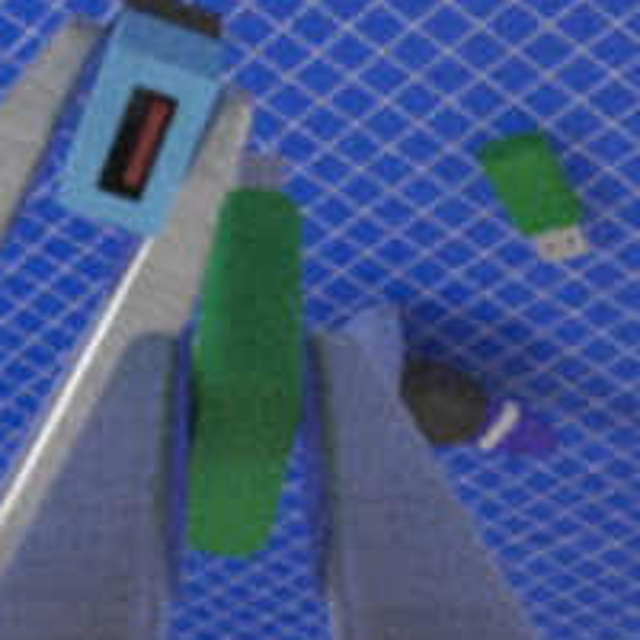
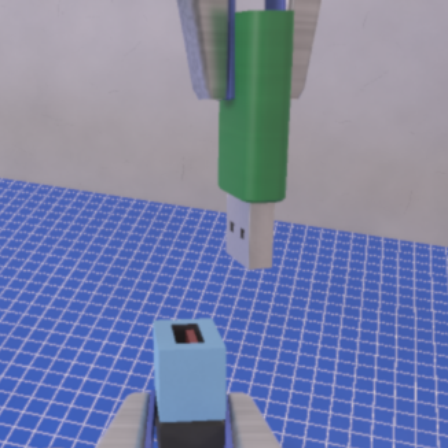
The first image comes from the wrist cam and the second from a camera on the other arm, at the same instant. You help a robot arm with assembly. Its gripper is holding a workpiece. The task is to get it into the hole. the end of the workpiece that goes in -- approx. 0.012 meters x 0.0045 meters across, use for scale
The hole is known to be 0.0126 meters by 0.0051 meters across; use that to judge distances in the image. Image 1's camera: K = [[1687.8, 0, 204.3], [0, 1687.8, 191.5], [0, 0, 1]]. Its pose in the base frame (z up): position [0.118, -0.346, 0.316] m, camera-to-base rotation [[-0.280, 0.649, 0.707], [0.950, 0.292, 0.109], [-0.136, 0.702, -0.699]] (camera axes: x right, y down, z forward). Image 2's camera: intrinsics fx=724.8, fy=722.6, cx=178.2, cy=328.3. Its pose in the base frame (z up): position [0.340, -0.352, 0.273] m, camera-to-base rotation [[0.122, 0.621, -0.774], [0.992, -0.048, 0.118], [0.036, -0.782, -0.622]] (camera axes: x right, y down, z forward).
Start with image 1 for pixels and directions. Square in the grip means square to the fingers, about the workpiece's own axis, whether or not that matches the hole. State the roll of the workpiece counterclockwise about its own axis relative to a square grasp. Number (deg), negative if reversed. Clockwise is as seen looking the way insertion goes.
-11

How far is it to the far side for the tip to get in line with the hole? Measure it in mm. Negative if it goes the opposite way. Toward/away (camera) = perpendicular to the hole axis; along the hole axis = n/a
-1

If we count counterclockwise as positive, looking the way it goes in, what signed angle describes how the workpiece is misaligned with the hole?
11°

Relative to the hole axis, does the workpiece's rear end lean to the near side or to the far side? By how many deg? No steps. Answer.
Far side, 5°

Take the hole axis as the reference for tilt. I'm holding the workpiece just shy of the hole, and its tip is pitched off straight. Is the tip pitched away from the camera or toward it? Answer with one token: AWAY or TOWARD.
TOWARD
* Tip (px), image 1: (251, 205)
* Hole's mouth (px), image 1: (137, 144)
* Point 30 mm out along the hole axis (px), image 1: (118, 273)
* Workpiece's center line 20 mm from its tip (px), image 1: (245, 317)
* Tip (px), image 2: (248, 260)
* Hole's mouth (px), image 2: (187, 333)
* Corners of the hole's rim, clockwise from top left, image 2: (170, 324), (197, 323), (205, 342), (175, 344)
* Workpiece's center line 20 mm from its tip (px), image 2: (251, 146)
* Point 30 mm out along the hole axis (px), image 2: (185, 162)
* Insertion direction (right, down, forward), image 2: [0.01, 0.96, 0.28]
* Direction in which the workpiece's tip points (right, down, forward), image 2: [0.00, 0.93, 0.37]
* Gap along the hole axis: 12 mm
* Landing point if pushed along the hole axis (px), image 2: (247, 326)
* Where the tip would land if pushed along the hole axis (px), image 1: (250, 156)
